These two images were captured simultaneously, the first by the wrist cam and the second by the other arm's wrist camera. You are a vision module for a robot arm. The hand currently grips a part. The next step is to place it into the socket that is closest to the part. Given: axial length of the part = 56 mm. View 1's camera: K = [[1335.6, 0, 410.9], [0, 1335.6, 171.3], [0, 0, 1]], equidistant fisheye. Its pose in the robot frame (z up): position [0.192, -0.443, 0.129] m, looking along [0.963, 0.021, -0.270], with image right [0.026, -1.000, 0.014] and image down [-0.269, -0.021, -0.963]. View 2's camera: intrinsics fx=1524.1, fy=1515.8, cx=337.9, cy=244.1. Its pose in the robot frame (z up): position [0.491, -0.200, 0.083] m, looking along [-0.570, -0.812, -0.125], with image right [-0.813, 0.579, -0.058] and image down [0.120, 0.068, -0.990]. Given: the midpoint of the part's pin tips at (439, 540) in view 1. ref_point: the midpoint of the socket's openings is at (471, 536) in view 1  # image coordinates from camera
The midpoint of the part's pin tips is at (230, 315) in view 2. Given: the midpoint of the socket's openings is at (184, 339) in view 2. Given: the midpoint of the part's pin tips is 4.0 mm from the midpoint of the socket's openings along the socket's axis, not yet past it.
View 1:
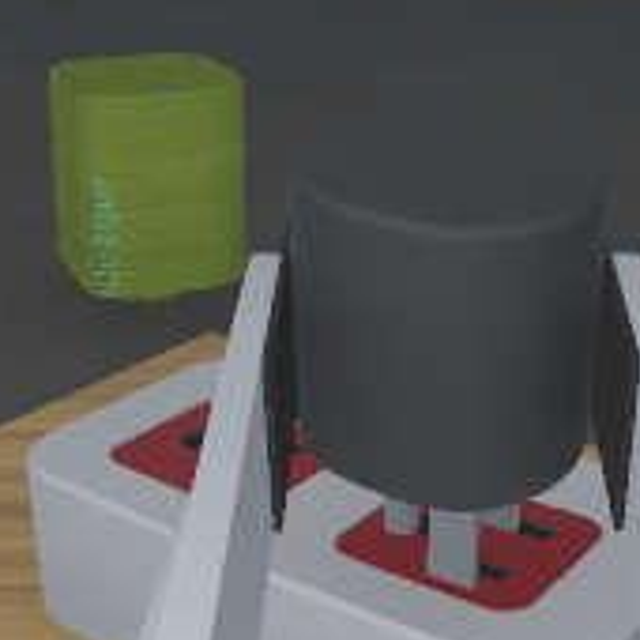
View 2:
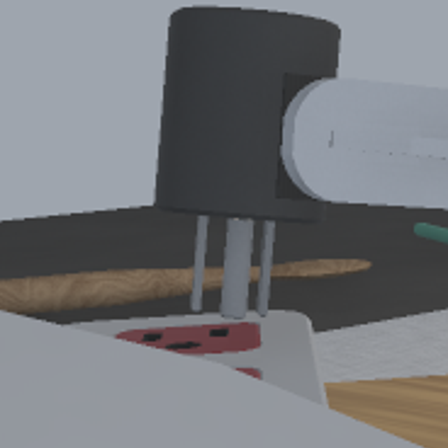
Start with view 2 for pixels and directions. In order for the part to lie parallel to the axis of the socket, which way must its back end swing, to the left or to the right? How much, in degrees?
Left, 9°
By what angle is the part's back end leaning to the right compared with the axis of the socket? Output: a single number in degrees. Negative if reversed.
9
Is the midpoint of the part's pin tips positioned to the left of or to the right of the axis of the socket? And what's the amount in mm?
Right, 8.9 mm
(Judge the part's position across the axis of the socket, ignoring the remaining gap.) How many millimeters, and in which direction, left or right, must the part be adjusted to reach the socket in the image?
8.9 mm, left
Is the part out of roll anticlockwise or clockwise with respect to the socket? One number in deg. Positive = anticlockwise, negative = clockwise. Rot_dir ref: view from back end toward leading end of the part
5
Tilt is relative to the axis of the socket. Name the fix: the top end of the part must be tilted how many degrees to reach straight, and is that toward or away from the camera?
5 degrees toward the camera
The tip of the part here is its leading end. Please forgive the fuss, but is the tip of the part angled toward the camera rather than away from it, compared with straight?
Yes
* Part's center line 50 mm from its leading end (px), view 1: (447, 206)
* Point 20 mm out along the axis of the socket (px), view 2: (176, 234)
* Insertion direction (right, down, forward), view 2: [0.06, 0.99, 0.12]
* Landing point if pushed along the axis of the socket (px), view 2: (231, 336)
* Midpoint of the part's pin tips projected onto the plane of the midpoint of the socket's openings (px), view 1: (439, 565)
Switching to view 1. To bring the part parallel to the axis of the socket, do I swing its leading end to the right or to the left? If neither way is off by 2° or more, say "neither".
neither
